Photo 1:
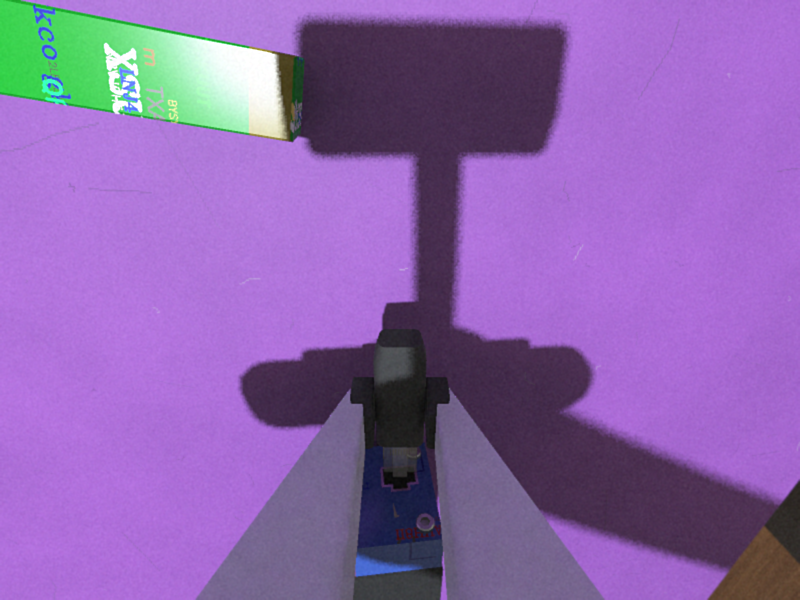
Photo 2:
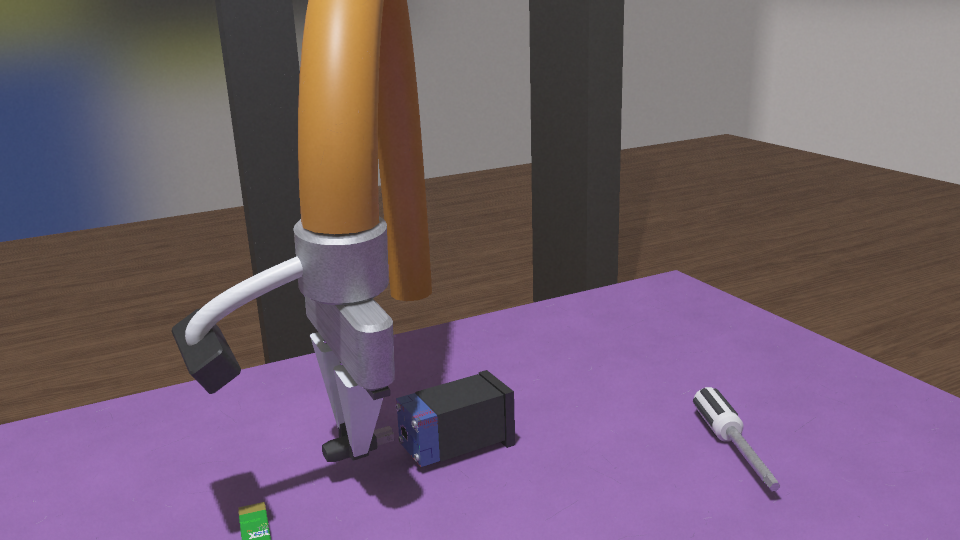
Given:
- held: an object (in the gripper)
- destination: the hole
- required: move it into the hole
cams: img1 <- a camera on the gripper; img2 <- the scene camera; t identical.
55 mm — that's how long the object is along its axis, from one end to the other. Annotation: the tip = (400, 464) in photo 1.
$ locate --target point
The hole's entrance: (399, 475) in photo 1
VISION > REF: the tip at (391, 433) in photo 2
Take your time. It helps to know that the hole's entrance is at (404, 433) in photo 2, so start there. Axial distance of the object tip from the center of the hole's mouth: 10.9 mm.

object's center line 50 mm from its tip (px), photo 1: (400, 351)
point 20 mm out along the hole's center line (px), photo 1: (399, 438)
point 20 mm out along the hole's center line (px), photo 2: (381, 440)
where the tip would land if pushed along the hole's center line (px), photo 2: (404, 429)
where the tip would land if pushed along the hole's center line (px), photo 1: (400, 483)

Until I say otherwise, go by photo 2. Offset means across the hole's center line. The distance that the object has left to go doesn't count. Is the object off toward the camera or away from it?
toward

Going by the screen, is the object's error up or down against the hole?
The error is up on the screen.

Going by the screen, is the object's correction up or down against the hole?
The correction is down on the screen.

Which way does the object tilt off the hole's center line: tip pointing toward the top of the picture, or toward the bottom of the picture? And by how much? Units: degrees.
0 degrees

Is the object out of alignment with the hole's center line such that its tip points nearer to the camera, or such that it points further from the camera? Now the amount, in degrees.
0 degrees

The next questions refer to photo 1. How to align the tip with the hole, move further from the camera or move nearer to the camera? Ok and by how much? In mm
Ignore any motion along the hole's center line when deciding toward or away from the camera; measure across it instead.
further, 4 mm

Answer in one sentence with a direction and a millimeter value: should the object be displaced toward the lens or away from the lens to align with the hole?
It should be displaced 4 mm away from the lens.
